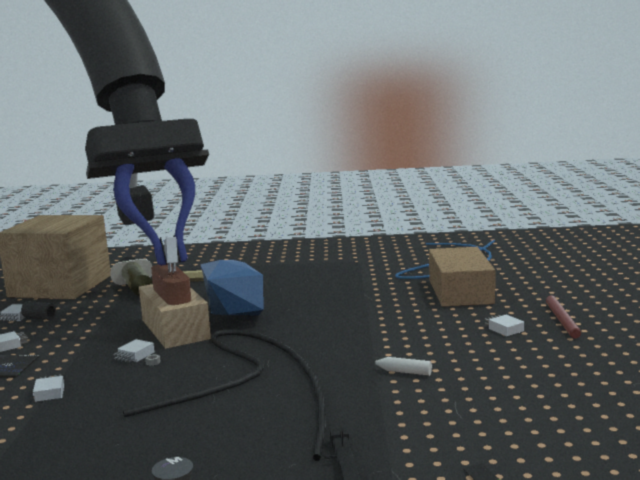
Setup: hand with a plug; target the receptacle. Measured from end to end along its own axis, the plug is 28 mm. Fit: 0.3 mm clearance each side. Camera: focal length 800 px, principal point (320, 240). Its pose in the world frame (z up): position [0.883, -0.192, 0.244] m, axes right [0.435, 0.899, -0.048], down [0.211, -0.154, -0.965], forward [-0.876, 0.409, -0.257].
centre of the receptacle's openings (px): (173, 276)
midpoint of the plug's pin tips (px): (172, 271)
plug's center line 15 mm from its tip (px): (170, 253)
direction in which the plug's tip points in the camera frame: [0.08, 0.99, -0.10]
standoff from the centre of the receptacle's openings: 3 mm
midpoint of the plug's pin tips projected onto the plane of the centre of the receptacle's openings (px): (172, 275)
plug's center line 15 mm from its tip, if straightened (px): (170, 254)
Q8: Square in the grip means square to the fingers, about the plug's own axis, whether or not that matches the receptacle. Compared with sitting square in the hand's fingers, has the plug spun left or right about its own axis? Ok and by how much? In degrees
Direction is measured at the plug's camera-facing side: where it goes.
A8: 6.8° left
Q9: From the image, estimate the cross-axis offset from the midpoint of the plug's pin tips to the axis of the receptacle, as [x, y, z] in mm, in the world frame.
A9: [3.2, 0.0, 0.0]
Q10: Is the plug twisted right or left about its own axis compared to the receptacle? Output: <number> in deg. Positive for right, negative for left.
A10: -8.0
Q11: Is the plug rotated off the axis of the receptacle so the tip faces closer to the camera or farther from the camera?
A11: closer
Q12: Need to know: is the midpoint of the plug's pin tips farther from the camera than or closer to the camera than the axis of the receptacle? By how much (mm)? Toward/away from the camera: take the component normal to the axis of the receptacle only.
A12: Can't tell exactly from this view: somewhere between 2 mm closer and 11 mm farther. A closer look or another angle would help.
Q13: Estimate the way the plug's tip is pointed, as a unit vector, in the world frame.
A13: [0.33, -0.12, -0.94]
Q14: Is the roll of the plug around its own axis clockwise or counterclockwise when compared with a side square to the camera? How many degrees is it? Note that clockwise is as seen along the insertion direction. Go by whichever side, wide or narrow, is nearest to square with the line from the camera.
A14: 6.3° counterclockwise
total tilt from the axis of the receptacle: 20.7°
